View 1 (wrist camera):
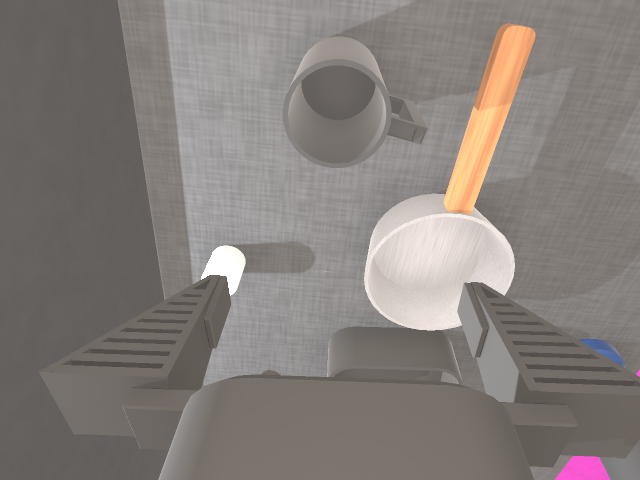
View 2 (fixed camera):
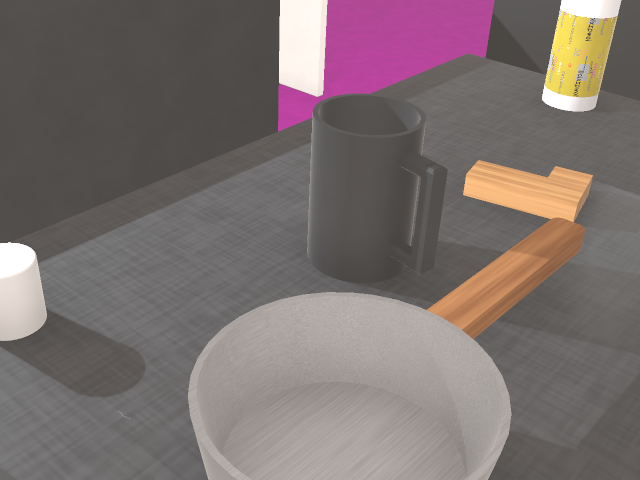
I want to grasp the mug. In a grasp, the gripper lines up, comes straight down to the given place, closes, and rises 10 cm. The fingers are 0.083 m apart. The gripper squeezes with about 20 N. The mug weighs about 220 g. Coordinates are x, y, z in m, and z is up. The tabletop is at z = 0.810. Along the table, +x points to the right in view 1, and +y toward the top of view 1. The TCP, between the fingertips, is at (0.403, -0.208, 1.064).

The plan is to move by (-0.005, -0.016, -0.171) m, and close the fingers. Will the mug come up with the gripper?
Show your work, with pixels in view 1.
Open fingertips: (279, 155) and (393, 157)
Their height above the table: 0.084 m
Way in: clear.
The fingers overlap it by 0.019 m from their tips.
They meet a corner or a slope.
That's too steep for friction to hold.
Answer: No.

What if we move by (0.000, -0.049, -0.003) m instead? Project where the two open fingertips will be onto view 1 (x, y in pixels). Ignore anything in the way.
(244, 372) and (437, 379)

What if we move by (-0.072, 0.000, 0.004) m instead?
(32, 290) and (258, 296)

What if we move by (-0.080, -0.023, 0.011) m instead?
(20, 349) and (237, 357)

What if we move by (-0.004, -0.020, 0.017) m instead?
(214, 365) and (449, 373)

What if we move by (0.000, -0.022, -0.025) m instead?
(247, 292) and (436, 298)

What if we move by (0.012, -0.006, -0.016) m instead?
(270, 277) and (479, 283)

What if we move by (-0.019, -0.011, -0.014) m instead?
(193, 285) and (398, 291)

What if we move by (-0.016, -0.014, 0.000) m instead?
(192, 317) and (410, 324)
